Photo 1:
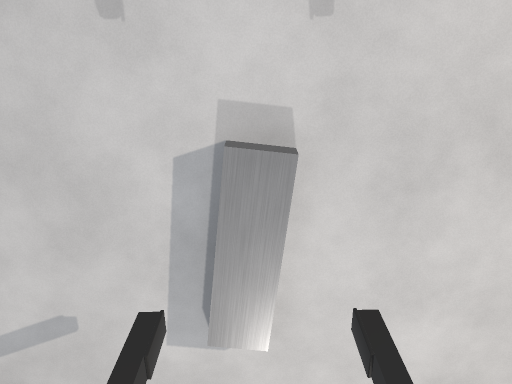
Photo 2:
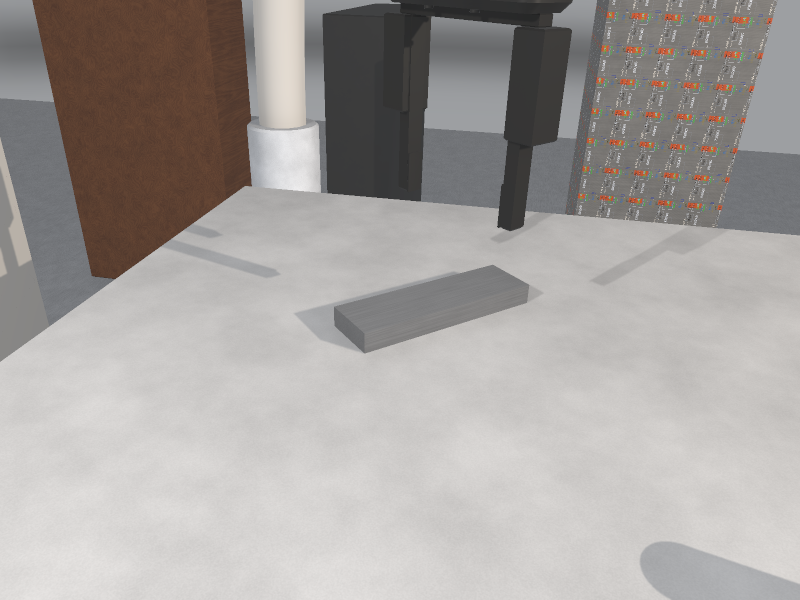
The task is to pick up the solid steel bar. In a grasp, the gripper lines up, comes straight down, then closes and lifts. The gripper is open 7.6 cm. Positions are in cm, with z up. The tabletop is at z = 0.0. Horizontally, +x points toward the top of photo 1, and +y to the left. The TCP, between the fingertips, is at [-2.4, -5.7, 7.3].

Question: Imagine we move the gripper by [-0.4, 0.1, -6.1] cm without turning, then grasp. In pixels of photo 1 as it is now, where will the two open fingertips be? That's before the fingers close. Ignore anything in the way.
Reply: [188, 253] and [323, 252]

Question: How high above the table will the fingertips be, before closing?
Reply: 1.2 cm

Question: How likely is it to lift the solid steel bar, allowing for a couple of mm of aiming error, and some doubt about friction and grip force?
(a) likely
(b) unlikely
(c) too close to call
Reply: c

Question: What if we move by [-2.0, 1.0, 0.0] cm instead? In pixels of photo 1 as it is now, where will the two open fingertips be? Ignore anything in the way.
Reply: [144, 358] and [323, 356]
